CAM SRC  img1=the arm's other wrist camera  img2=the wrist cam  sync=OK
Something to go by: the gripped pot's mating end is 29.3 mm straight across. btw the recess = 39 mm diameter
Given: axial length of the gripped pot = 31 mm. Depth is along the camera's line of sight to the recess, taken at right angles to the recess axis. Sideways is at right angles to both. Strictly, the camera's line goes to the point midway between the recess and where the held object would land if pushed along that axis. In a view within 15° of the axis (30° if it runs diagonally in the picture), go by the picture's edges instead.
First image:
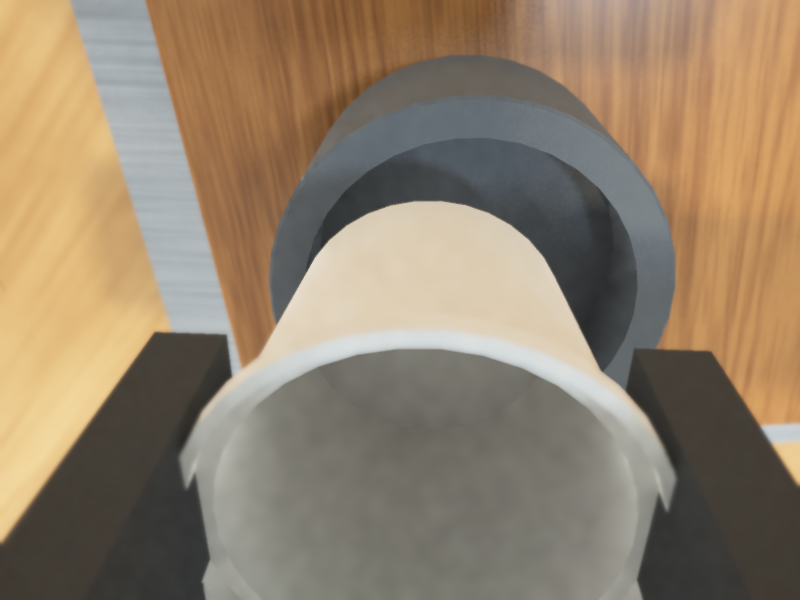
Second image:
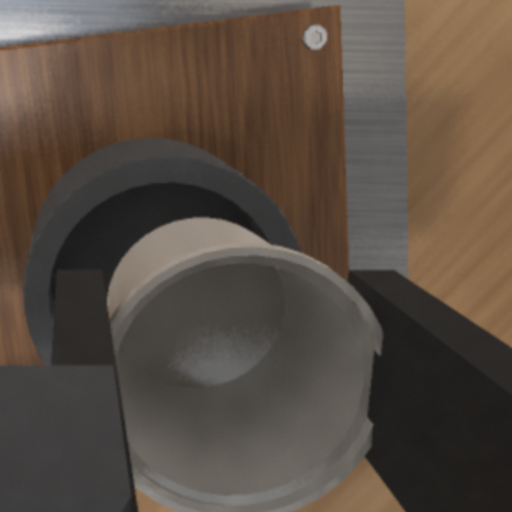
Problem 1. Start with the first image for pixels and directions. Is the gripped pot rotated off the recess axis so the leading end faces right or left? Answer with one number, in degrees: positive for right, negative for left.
0

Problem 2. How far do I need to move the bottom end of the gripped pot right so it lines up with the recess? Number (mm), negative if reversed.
+4.6
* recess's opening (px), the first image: (468, 301)
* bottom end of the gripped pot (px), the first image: (428, 326)
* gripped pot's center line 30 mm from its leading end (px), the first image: (421, 533)
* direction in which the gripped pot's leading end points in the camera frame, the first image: [0.05, -0.47, 0.88]
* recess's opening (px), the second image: (164, 296)
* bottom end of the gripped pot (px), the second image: (197, 306)
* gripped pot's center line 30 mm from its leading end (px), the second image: (238, 386)
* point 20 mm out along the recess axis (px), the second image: (181, 340)
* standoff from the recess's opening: 5.8 mm
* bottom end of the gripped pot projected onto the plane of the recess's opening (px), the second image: (192, 295)
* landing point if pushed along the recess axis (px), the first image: (429, 301)
